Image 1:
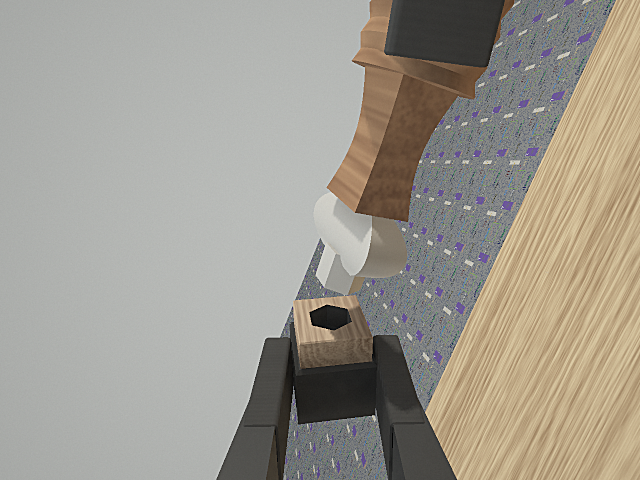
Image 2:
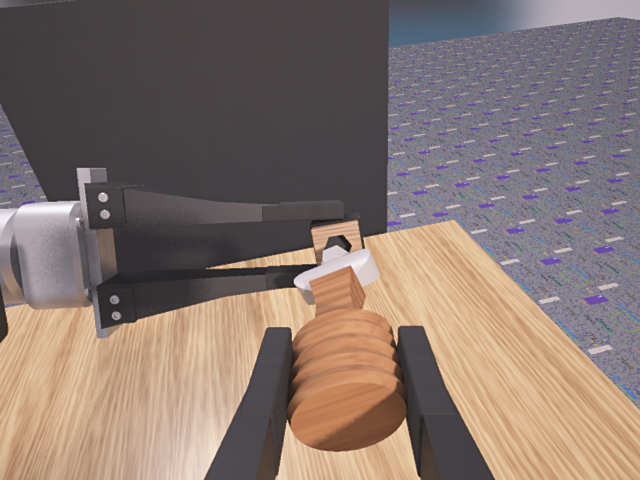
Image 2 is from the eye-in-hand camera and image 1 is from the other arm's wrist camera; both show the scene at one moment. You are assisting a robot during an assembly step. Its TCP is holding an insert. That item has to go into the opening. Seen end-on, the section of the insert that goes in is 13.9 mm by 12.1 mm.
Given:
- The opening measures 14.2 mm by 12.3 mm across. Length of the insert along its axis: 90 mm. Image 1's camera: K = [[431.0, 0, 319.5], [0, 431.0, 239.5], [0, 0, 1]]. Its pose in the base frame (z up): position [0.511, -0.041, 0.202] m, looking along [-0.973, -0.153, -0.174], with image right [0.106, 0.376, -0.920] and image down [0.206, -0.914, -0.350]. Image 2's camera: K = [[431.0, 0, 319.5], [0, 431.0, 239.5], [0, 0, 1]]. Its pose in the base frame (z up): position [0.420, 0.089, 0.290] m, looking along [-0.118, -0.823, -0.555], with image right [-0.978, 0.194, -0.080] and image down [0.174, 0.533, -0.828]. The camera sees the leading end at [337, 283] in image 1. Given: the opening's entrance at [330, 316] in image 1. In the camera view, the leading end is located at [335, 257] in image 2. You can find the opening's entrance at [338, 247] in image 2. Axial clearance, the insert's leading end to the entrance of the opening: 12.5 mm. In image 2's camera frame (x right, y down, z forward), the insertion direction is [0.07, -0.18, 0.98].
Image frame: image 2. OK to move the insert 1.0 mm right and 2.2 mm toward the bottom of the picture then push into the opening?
Not yet. That move goes the wrong way. Swing the insert's tail end 4° left and 18° toward the top of the picture, pivoting on its leading end. Turn it 14° clockwise, as seen from its tail end. Shift the insert 1.0 mm right and 2.2 mm toward the top of the picture. Then guide it straight in.
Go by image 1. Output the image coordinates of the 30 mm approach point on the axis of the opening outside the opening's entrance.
[329, 227]
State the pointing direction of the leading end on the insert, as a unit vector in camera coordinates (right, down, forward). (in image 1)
[-0.29, 0.89, 0.34]
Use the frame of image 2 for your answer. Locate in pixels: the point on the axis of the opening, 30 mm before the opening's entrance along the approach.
[336, 261]
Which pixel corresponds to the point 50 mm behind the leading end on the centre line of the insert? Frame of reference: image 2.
[340, 327]
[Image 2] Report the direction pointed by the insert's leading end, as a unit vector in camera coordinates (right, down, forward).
[-0.01, -0.47, 0.88]
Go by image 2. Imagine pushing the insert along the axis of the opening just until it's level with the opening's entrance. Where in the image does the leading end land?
[336, 252]
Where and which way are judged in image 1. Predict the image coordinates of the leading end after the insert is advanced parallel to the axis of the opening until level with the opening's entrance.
[337, 318]
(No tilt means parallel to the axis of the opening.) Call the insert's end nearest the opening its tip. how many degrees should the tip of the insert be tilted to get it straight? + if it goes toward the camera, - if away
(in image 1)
-4°
